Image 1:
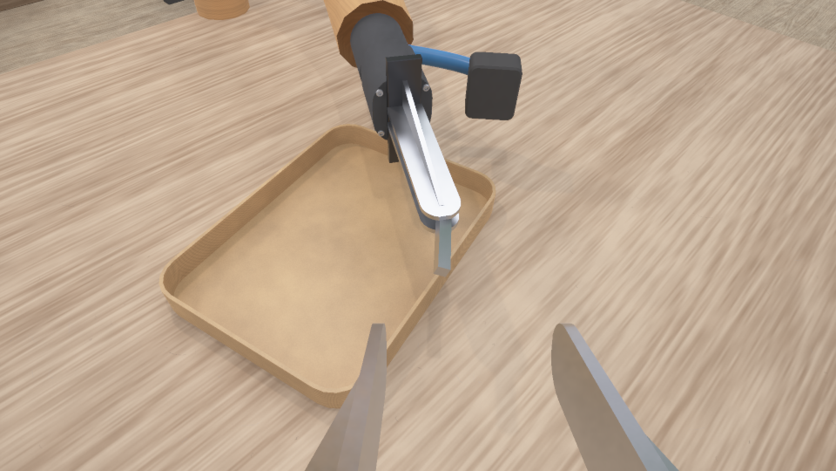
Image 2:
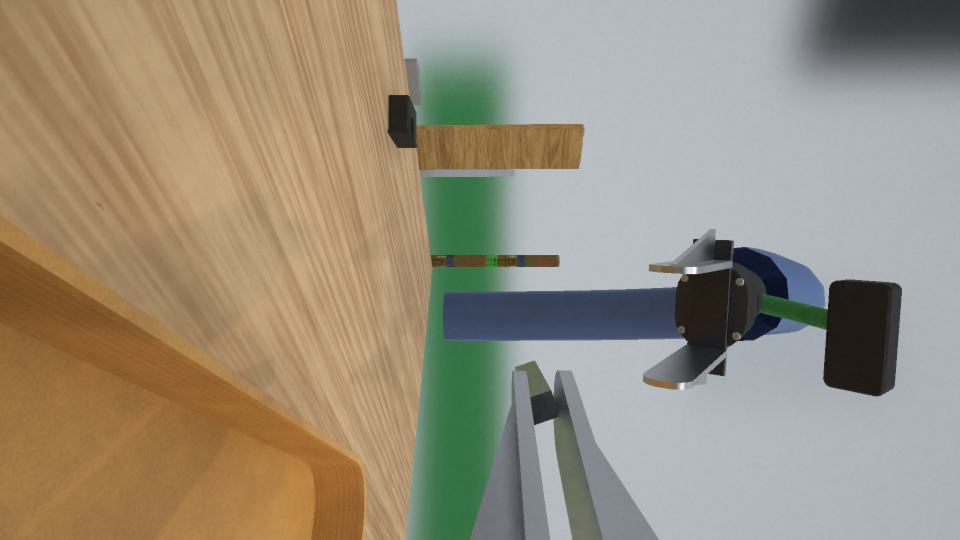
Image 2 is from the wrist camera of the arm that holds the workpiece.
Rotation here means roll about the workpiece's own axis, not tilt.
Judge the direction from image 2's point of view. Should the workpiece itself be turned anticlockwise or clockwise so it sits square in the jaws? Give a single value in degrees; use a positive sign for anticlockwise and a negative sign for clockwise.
-18.7

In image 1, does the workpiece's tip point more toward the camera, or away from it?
toward
